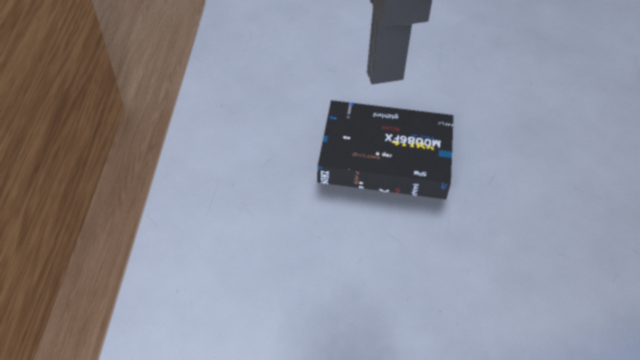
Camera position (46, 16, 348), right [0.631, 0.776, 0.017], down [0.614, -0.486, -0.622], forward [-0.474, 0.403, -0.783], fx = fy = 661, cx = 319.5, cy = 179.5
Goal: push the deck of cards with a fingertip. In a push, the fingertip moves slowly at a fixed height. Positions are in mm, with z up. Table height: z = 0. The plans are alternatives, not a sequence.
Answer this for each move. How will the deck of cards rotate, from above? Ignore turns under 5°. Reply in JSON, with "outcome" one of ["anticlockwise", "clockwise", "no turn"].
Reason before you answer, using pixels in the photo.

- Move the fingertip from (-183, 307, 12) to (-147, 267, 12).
Center of mass: (386, 148)
Path: (421, 81) to (417, 134)
Looking along the push, its line passes 20 mm left of the center of mass.
Pushing on the left turns it clockwise.
Answer: {"outcome": "clockwise"}

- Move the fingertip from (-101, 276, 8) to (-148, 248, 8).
Center of mass: (386, 148)
Path: (474, 172) to (395, 150)
The line of the push goes through the center of mass.
That leaves almost no lever to turn it.
Answer: {"outcome": "no turn"}

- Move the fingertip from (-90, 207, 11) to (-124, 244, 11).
Center of mass: (386, 148)
Path: (411, 234) to (416, 171)
Looking along the push, its line passes 21 mm right of the center of mass.
Pushing on the right turns it counterclockwise.
Answer: {"outcome": "anticlockwise"}

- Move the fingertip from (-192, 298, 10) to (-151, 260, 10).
Center of mass: (386, 148)
Path: (404, 81) to (406, 137)
Looking along the push, its line passes 14 mm left of the center of mass.
Pushing on the left turns it clockwise.
Answer: {"outcome": "clockwise"}

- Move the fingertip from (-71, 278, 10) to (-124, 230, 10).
Center of mass: (386, 148)
Path: (512, 198) to (401, 183)
Looking along the push, its line passes 30 mm left of the center of mass.
Pushing on the left turns it clockwise.
Answer: {"outcome": "clockwise"}

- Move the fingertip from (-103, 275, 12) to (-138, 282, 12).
Center of mass: (386, 148)
Path: (473, 167) to (442, 131)
Looking along the push, its line passes 40 mm right of the center of mass.
Pushing on the right turns it counterclockwise.
Answer: {"outcome": "anticlockwise"}
